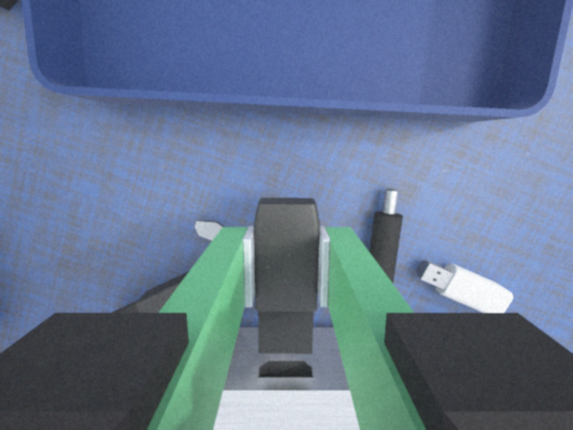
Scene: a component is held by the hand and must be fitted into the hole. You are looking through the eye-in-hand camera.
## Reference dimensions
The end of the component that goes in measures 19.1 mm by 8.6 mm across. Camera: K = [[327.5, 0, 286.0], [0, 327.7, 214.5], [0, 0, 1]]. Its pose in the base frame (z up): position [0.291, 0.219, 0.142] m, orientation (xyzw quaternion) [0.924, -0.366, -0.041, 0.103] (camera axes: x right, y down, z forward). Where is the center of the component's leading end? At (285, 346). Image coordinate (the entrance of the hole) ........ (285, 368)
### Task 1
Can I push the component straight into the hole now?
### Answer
Yes. It's lined up and straight, so slide it straight in.
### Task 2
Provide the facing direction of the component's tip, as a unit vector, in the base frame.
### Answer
[-0.69, -0.72, 0.00]
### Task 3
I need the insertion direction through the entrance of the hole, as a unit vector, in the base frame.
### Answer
[-0.69, -0.73, 0.00]
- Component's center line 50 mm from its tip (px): (287, 213)
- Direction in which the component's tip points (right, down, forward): [-0.01, 0.98, 0.22]
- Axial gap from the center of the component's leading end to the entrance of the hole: 9.4 mm
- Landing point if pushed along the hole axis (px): (285, 368)
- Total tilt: 1°
